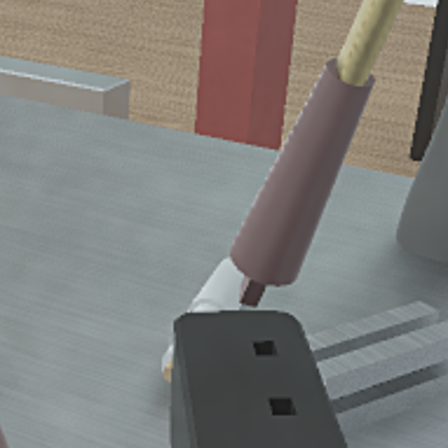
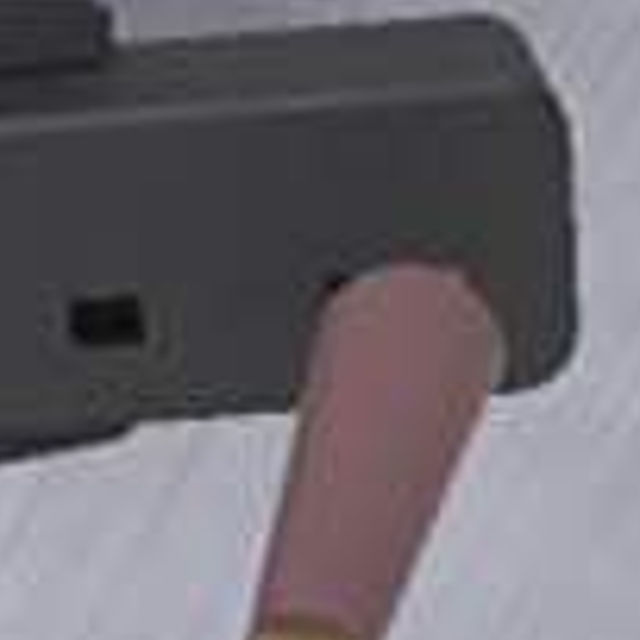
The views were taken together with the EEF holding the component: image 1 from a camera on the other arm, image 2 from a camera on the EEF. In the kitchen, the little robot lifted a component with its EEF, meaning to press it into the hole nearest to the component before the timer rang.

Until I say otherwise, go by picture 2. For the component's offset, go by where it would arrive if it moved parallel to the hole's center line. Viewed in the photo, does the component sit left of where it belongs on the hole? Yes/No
No
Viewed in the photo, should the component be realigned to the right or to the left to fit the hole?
Left
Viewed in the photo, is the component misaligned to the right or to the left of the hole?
Right
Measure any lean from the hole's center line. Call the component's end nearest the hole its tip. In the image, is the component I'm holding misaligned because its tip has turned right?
Yes
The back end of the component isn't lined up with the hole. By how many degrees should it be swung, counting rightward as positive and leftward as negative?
+16.7°
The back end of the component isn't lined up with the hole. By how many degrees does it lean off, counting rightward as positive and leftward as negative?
-16.7°
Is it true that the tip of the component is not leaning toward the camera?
No
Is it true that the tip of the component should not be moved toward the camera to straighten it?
Yes
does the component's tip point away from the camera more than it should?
no
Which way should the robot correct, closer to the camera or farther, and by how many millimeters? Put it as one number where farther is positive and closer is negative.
+2.0 mm
